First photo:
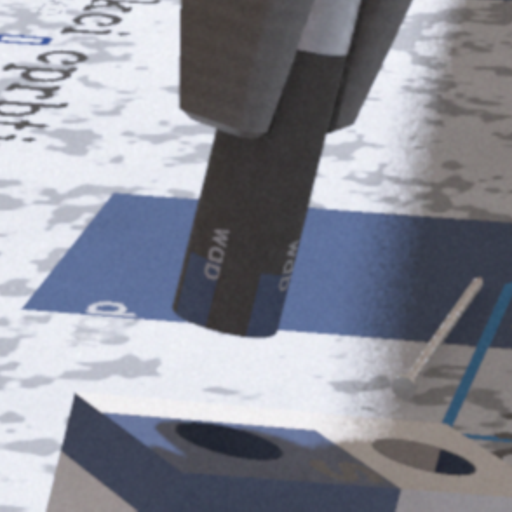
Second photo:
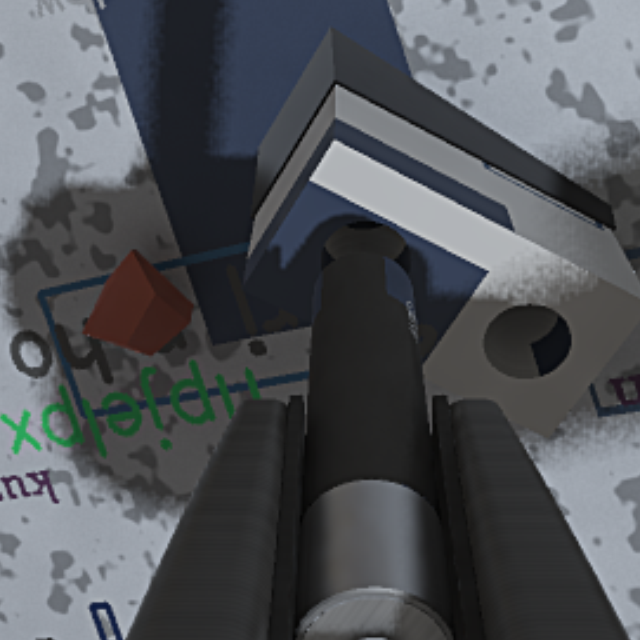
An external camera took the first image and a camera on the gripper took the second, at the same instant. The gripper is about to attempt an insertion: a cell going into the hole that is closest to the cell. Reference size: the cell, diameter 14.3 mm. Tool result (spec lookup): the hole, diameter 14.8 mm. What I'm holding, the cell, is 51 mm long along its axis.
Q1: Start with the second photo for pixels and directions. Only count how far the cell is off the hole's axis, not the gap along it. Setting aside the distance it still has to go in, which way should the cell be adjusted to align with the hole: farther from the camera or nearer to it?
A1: Farther
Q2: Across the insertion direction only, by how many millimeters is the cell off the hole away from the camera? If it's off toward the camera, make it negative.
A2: -4.6 mm
